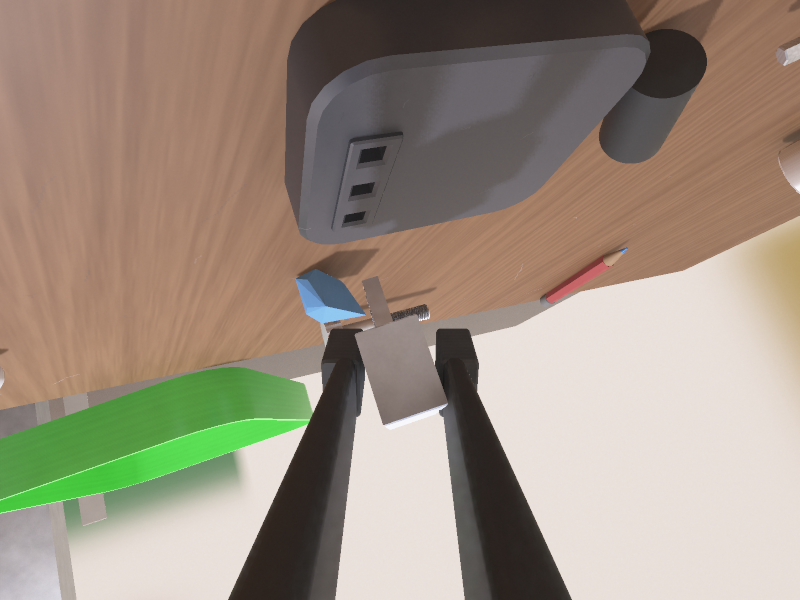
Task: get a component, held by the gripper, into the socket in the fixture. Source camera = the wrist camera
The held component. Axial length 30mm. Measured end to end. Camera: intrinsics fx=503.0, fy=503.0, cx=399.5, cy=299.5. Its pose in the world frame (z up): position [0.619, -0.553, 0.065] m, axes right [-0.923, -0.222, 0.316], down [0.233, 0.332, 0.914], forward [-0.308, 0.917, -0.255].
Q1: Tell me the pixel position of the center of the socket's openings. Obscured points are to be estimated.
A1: [363, 191]

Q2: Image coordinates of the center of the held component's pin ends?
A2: [373, 296]

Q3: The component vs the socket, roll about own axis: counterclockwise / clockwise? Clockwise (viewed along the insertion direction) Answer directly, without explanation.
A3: counterclockwise

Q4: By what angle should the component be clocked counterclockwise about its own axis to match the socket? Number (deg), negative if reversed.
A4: -14

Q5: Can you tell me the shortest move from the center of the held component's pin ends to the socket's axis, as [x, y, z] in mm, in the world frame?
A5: [0.8, -21.4, 0.0]

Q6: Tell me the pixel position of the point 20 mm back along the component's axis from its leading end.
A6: [399, 375]

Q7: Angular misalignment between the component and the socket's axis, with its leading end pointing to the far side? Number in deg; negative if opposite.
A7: 0

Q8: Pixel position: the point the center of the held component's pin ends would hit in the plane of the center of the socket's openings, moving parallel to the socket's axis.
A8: [353, 236]

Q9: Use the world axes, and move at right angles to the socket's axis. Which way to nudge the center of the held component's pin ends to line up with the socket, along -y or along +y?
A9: -y

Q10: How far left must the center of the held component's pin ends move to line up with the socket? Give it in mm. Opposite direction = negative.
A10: -5.5

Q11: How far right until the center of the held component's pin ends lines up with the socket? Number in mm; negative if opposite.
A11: +5.5

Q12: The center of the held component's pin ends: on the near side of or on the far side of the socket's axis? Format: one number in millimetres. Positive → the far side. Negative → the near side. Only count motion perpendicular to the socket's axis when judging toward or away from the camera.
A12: +20.7

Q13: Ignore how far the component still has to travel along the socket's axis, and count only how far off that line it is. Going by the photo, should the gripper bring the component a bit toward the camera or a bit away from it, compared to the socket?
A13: A bit toward the camera, 20.7 mm.

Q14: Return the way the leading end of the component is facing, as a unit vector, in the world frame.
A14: [0.00, 0.00, -1.00]

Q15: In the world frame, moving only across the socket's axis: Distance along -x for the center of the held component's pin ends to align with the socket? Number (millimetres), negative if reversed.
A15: -0.8

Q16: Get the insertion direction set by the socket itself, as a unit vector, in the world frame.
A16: [0.00, 0.00, -1.00]
